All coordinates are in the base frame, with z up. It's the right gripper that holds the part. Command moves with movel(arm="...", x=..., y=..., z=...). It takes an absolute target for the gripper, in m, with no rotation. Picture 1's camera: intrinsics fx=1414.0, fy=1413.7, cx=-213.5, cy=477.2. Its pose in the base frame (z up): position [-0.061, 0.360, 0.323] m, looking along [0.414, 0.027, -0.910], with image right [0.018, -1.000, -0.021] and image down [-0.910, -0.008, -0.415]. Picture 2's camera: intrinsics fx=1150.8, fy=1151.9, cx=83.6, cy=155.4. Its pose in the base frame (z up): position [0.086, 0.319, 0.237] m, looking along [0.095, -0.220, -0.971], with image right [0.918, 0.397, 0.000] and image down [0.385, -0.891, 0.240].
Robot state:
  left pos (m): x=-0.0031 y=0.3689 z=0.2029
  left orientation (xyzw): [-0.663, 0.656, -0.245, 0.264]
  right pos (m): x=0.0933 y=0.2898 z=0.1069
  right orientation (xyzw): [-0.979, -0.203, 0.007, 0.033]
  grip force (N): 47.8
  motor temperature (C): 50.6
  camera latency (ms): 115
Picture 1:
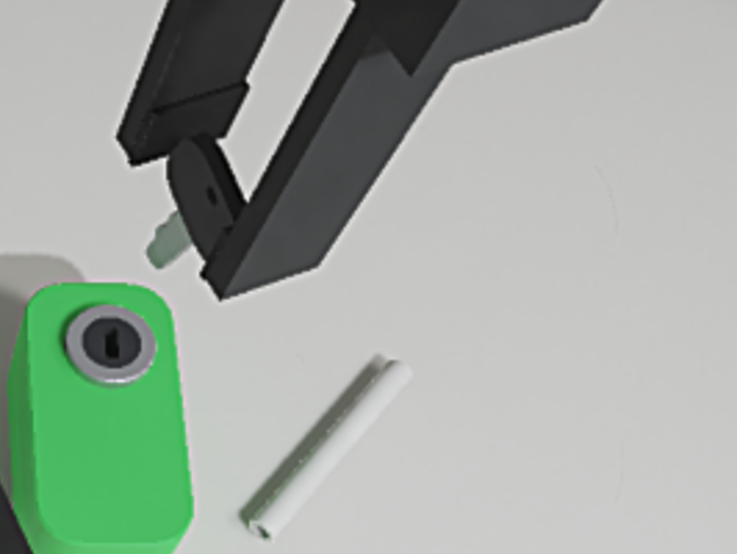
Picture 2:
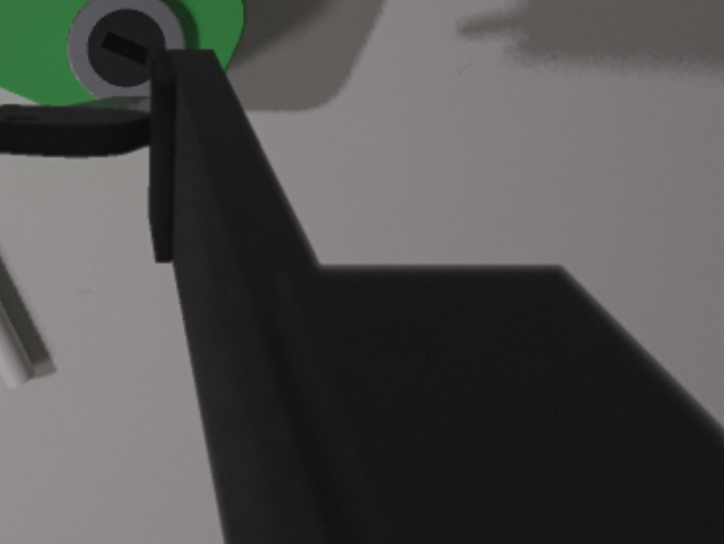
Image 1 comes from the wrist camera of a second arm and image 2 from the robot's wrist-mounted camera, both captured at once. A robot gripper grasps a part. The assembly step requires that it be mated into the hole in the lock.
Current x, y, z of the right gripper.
x=0.0933 y=0.2898 z=0.1069
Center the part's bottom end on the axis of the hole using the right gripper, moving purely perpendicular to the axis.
movel(arm="right", x=0.0907, y=0.2925, z=0.1069)
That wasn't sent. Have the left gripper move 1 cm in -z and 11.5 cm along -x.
movel(arm="left", x=-0.1181, y=0.3689, z=0.1929)
